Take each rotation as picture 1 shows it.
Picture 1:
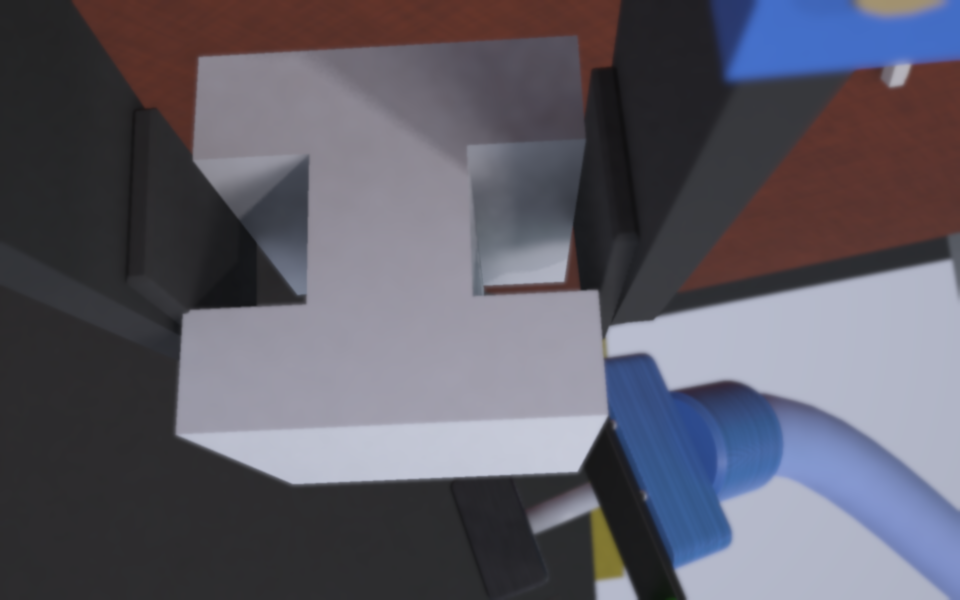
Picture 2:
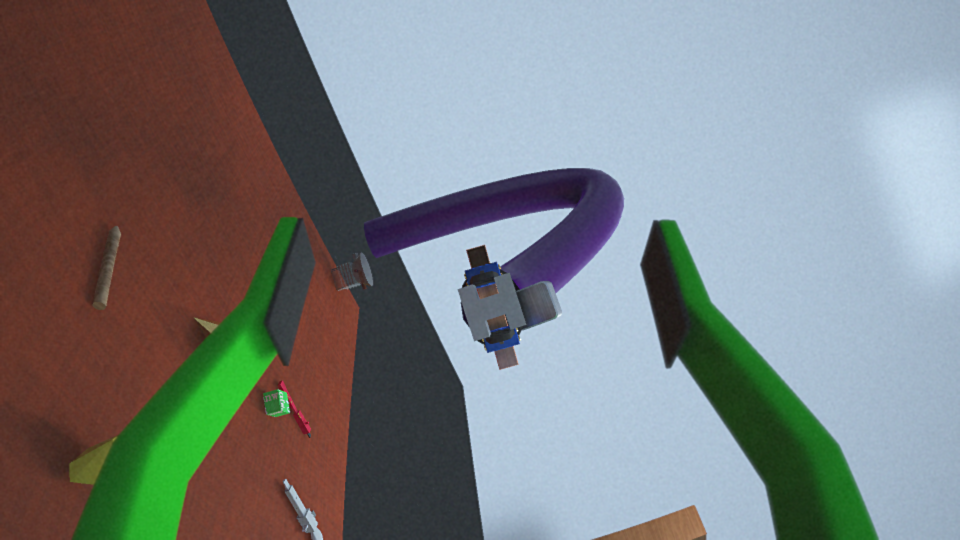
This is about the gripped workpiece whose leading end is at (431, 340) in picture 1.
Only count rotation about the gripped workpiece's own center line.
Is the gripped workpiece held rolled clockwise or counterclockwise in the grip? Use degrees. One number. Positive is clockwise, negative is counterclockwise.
+2
